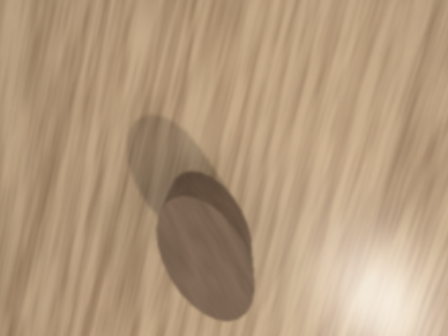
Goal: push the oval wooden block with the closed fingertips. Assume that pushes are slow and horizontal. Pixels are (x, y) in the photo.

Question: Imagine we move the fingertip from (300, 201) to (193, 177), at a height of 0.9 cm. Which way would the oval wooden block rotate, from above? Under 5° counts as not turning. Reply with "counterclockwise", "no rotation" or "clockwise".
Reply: counterclockwise
